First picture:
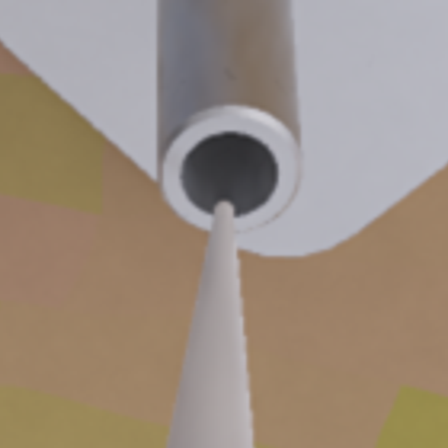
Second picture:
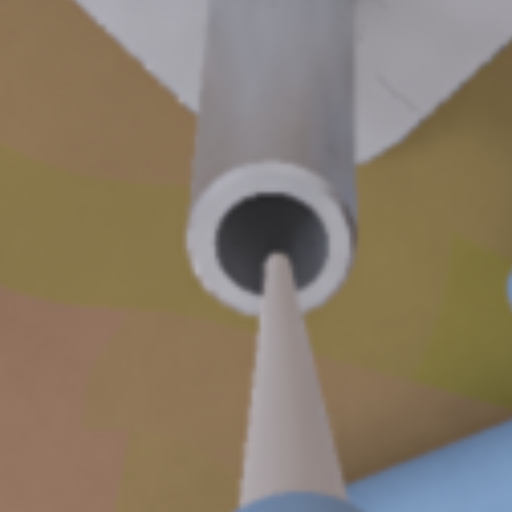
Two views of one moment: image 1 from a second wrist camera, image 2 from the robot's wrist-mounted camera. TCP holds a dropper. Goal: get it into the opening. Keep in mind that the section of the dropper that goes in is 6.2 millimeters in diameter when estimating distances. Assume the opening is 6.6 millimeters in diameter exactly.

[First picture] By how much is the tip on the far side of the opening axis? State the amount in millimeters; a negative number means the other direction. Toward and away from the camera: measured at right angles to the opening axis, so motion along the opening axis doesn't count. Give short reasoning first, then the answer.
The first picture: tip at (223, 210), opening at (229, 175)
The second picture: tip at (277, 263), opening at (271, 245)
Let g be the gap along the axis, d the offset away from the first picture's camera, and s the offset to the right in the first picture
s ≈ -0.4 mm
In the first picture it looks 2.1 mm out along the axis: 0.58 g + 0.82 d = 2.1
In the second picture it looks 1.0 mm out along the axis: 0.48 g - 0.87 d + 0.09 s = 1.0
Solving: g = 3.0 mm, d = 0.5 mm
=> 0.5
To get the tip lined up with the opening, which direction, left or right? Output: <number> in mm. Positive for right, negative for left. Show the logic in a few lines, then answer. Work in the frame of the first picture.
Tip at (223, 210), opening at (229, 175)
Gap along the axis ≈ 3.0 mm
Pushed straight in, it lands at (223, 182)
Its miss has a component of 6.5 px left
Scale that way ≈ 15.06 px/mm
Offset = 6.5 / 15.06 = 0.4 mm
=> 0.4
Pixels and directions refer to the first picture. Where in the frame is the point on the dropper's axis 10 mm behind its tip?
(218, 309)
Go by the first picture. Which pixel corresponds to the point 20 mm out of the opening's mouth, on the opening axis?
(235, 378)
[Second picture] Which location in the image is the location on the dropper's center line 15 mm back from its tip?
(287, 409)
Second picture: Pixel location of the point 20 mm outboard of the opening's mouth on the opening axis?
(264, 438)
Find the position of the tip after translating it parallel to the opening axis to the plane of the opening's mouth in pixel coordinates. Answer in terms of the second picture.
(278, 237)
